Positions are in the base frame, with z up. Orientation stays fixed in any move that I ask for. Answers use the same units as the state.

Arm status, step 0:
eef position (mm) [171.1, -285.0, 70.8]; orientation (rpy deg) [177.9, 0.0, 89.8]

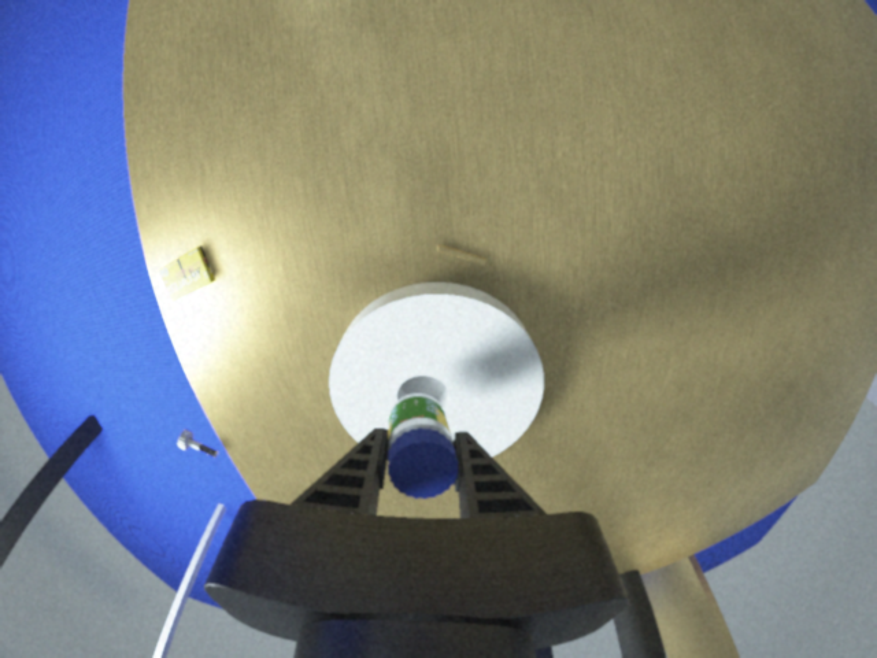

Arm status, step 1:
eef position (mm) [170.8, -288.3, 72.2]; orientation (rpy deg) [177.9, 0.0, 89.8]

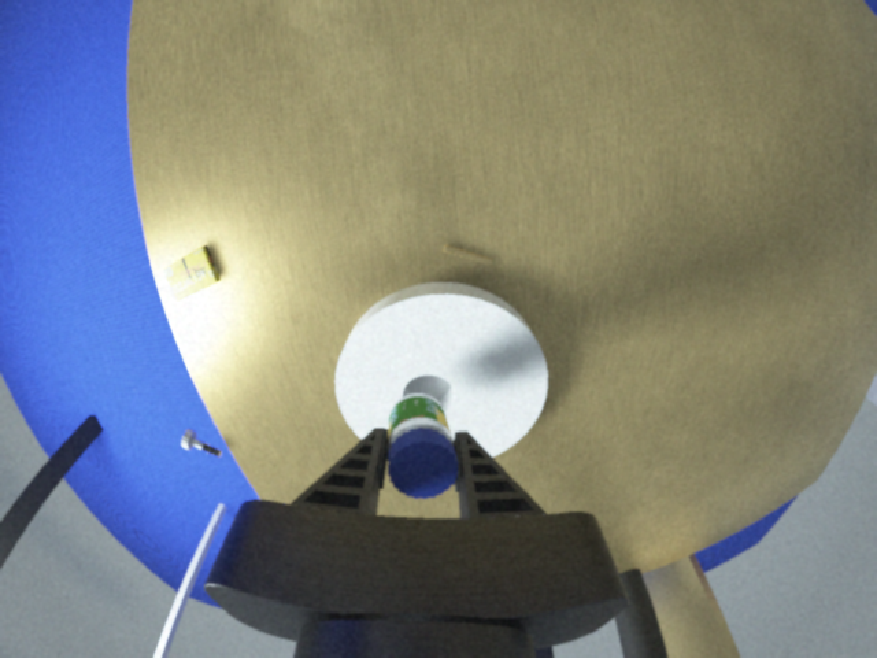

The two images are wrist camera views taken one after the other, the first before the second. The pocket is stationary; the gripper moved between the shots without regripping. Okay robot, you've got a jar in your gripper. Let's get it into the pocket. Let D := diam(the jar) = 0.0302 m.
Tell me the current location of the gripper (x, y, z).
[170.8, -288.3, 72.2]
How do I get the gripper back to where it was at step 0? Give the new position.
[171.1, -285.0, 70.8]
